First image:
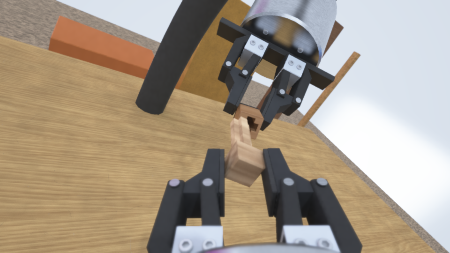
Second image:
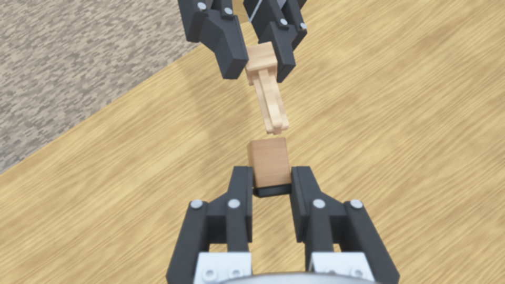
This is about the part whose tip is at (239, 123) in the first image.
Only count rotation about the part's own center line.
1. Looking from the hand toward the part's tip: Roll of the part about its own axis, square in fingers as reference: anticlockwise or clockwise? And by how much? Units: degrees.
clockwise, 28°

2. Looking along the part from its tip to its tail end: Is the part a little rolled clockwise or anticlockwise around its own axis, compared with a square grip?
anticlockwise

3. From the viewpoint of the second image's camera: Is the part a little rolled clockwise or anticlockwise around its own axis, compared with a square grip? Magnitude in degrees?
anticlockwise, 28°
